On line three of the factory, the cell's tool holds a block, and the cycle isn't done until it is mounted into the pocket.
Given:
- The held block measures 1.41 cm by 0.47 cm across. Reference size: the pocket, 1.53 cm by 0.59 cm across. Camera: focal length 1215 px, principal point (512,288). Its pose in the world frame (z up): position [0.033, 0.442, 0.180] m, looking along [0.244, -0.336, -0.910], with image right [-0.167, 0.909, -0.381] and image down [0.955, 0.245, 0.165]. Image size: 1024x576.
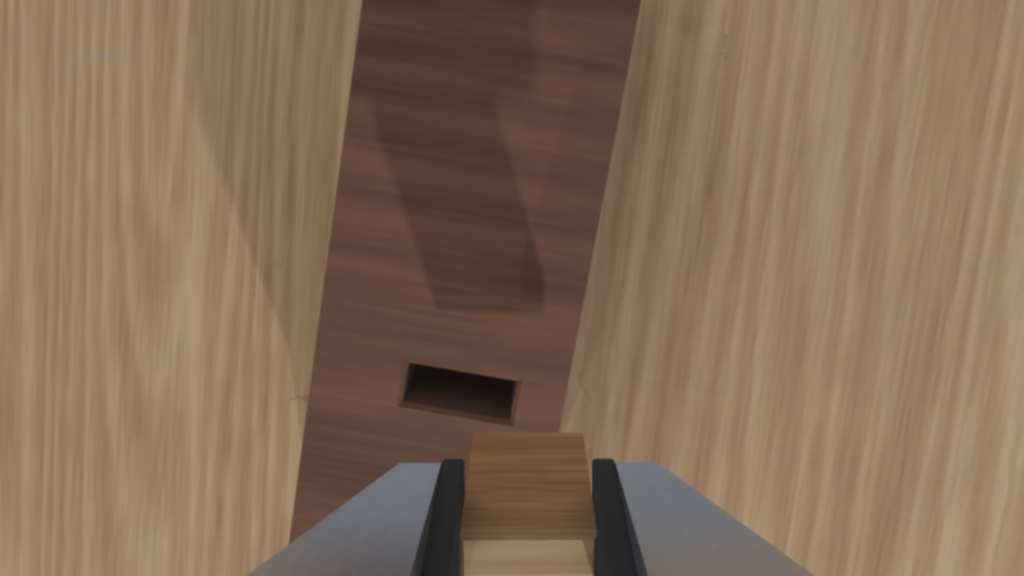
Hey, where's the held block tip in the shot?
(528,448)
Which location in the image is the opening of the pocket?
(459,392)
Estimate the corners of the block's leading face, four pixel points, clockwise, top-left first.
(473,431), (582,431), (582,465), (473,466)
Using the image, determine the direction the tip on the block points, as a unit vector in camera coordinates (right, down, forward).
[0.01, -0.21, 0.98]
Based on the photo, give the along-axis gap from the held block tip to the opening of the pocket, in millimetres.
13.1 mm
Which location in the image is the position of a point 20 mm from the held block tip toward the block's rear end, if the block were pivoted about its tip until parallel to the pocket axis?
(524,514)
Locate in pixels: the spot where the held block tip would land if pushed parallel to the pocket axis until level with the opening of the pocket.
(529,414)
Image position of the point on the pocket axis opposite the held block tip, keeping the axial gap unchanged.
(451,425)
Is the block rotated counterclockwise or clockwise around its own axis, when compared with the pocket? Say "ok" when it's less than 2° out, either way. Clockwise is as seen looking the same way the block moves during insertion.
counterclockwise
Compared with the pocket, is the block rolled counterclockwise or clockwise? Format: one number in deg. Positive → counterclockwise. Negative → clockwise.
10
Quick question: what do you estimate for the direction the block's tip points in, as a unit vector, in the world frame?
[0.03, -0.37, -0.93]
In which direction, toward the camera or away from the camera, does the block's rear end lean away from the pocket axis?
toward
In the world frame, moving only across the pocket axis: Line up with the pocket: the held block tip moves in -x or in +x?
-x
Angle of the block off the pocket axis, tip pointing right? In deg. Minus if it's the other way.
-1
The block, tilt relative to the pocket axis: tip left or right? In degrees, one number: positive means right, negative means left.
-1
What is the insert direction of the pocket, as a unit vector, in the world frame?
[0.00, -0.36, -0.93]
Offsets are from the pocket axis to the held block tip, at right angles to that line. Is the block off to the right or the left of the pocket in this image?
The right
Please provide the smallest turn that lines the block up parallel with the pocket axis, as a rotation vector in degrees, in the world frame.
[1, 2, -1]
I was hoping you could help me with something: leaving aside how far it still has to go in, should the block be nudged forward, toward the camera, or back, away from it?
forward
